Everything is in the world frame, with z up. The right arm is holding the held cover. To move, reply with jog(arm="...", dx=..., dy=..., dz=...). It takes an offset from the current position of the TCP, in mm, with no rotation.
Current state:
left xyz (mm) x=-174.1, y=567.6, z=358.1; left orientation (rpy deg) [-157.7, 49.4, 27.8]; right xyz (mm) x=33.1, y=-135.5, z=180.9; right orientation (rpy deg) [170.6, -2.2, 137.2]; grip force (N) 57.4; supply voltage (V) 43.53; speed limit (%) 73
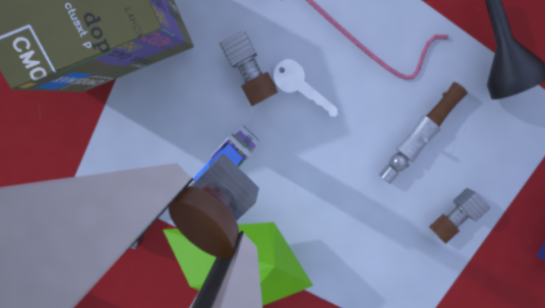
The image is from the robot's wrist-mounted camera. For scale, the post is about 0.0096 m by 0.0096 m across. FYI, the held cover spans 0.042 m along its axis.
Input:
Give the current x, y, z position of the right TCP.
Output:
x=33.1, y=-135.5, z=180.9
